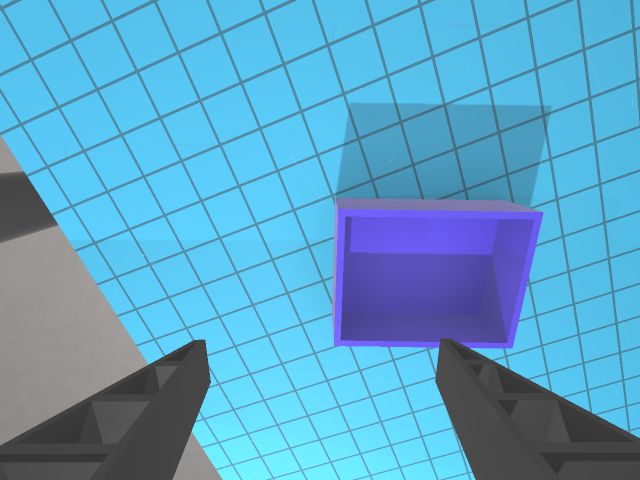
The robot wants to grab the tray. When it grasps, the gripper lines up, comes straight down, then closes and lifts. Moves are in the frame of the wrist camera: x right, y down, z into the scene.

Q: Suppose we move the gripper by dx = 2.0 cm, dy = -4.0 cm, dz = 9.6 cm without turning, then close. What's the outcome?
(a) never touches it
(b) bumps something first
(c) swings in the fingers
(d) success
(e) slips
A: d

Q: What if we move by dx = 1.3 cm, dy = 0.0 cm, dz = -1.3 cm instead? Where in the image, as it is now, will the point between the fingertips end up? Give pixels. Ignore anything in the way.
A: [368, 378]

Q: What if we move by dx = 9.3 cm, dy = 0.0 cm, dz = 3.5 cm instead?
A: [531, 330]
